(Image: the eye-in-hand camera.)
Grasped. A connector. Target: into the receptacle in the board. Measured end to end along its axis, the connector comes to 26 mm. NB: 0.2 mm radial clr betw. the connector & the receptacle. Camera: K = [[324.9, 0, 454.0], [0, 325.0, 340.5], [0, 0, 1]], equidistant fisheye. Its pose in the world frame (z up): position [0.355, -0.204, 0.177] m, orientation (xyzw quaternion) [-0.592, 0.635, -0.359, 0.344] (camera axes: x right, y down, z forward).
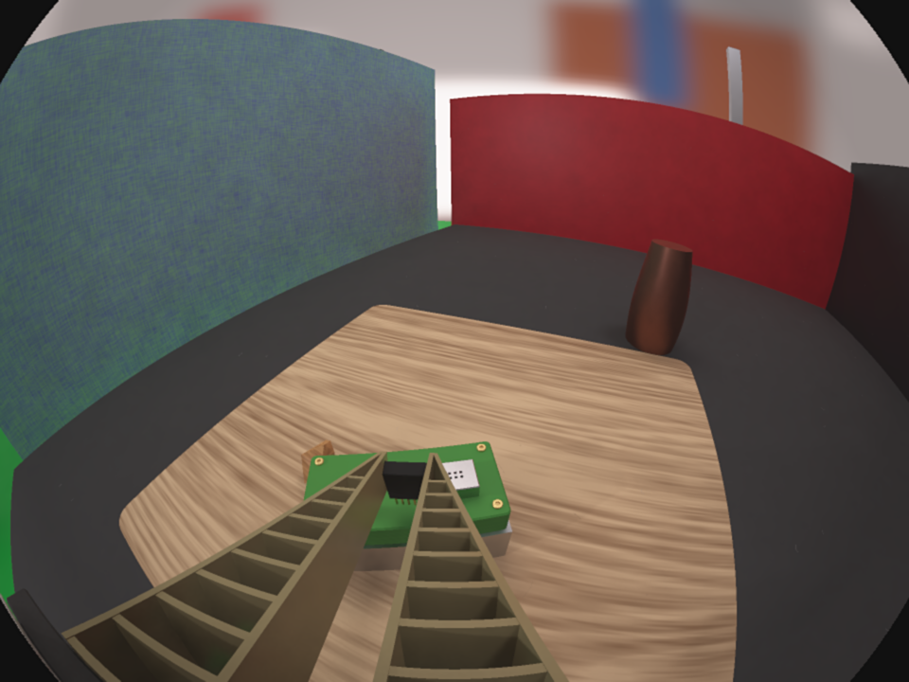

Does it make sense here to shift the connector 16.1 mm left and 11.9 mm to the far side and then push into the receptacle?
Not yet. That move goes the wrong way. Swing the connector's tail end 4 degrees to the far side, pivoting on its tip. Turn it 9 degrees counterclockwise, as seen from its tail end. Move the connector 16.1 mm right and 11.9 mm to the far side. Then guide it straight in.

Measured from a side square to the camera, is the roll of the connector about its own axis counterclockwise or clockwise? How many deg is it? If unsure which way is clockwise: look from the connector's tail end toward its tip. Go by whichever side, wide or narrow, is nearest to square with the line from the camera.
clockwise, 15 degrees

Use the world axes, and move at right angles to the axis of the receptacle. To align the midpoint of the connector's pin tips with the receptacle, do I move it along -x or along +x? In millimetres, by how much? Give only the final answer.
+x, 13.2 mm

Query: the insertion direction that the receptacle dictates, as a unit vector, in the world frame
[0.00, 0.00, -1.00]

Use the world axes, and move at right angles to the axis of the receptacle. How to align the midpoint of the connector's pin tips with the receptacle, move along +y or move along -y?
-y

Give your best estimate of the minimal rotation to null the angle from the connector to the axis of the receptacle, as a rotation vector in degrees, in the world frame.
[0, 4, 0]

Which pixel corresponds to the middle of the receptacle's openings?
(447, 476)

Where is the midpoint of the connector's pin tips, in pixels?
(412, 501)

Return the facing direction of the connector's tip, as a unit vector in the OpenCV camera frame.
[0.00, 0.83, 0.56]

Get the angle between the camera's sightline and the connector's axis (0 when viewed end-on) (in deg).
28 degrees

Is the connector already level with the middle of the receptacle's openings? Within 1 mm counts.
yes

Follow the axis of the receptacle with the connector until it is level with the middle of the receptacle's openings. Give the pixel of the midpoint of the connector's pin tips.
(412, 502)

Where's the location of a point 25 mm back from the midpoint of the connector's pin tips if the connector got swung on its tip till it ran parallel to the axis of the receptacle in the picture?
(405, 466)
